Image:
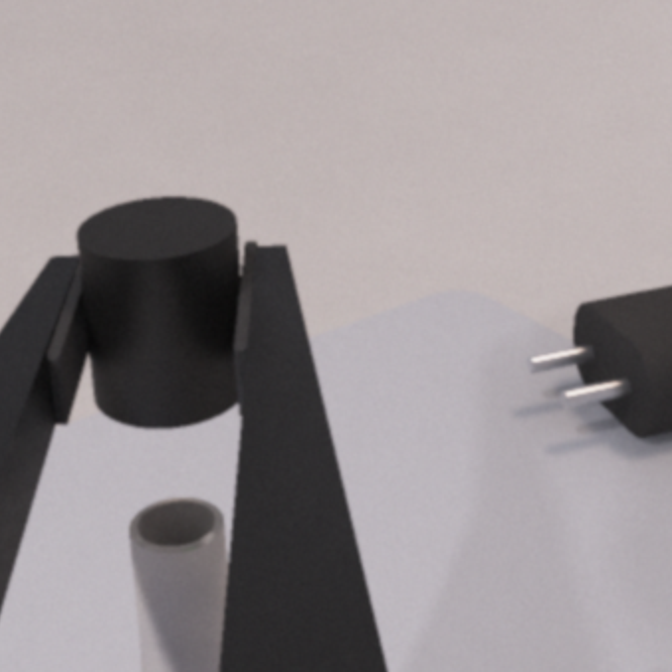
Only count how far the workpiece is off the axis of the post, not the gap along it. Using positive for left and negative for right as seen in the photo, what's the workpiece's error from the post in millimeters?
-1 mm
